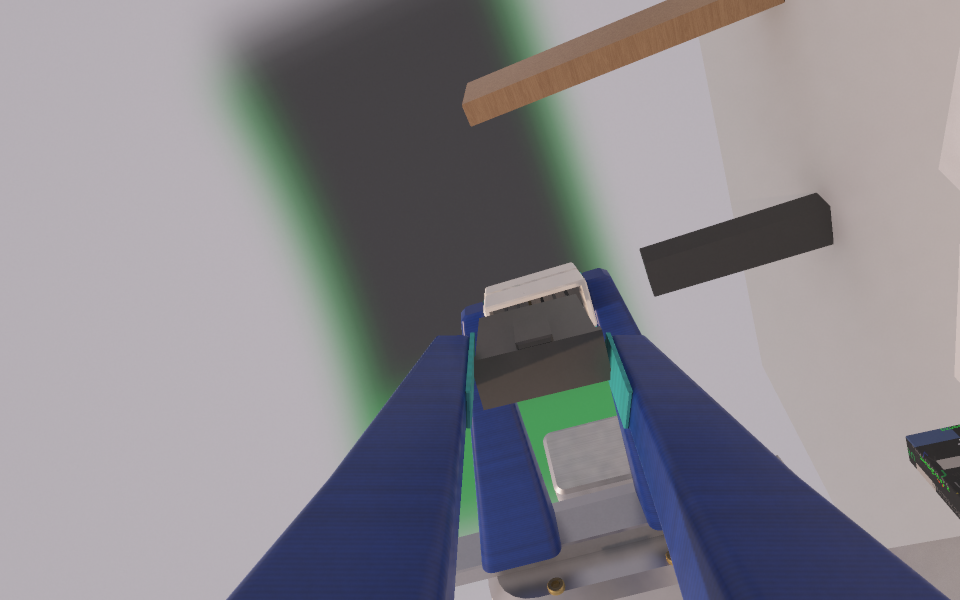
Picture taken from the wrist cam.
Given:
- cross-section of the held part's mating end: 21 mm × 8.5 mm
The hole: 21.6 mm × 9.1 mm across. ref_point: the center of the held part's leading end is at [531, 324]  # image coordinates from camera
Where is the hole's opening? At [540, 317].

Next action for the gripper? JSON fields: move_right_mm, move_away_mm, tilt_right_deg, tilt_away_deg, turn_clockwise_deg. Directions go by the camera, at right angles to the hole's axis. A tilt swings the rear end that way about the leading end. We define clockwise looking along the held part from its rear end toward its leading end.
{"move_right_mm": 2.2, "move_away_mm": 1.2, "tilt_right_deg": 0, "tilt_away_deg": 0, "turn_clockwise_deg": -2}
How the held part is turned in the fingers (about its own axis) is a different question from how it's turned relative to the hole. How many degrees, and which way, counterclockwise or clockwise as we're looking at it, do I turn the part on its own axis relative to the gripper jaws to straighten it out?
14.5 degrees clockwise
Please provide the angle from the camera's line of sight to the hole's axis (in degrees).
15.8
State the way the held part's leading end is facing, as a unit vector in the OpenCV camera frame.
[0.01, -0.24, 0.97]
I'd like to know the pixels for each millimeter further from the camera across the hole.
4.3
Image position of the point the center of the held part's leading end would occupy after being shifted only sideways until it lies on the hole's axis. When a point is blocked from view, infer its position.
[543, 327]
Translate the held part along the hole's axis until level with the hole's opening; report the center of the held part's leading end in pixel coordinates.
[529, 315]
